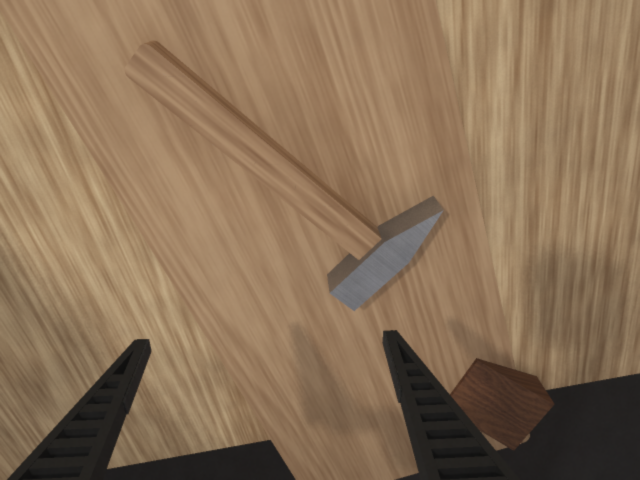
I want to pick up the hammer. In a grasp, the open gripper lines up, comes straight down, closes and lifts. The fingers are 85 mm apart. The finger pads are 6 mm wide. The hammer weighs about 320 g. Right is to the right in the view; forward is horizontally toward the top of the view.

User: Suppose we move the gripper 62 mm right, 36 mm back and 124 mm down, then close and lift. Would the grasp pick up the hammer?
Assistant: Yes
